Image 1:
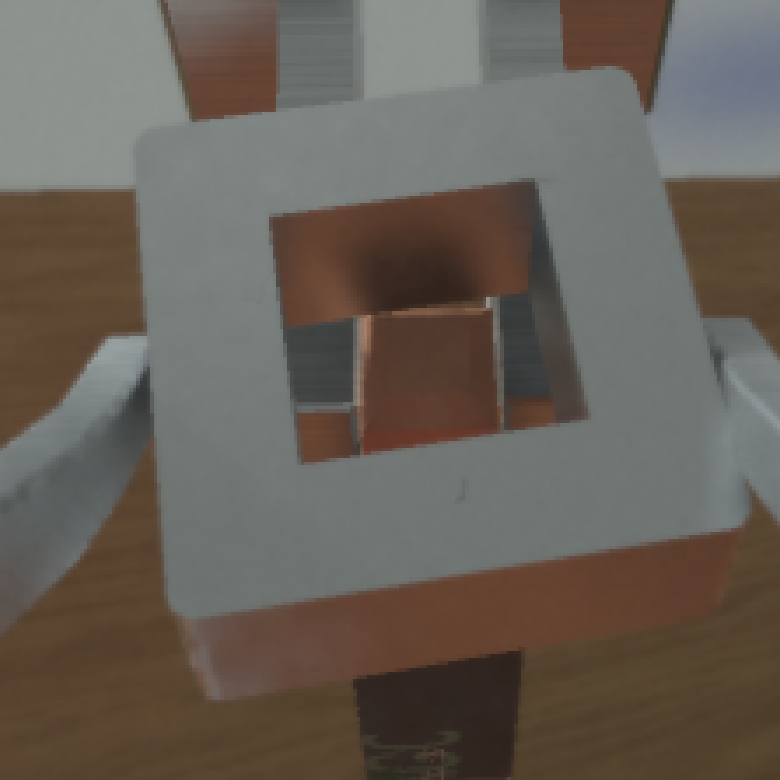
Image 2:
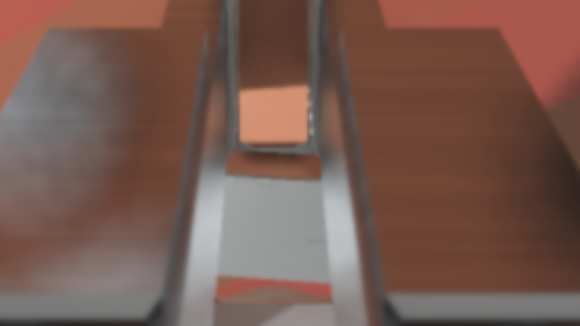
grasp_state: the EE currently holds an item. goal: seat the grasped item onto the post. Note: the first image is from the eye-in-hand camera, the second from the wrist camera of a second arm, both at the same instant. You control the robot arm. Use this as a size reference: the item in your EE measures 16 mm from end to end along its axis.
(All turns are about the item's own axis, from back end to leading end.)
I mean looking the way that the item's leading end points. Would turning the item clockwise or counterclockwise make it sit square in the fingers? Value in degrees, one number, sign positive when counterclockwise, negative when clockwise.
-8

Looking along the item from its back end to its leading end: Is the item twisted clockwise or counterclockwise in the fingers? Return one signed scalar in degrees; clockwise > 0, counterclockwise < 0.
-8

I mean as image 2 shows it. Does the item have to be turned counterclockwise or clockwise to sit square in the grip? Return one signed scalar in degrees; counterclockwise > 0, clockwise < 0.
8

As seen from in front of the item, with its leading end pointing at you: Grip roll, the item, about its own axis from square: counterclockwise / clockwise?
Clockwise

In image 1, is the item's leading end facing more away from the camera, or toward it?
Away
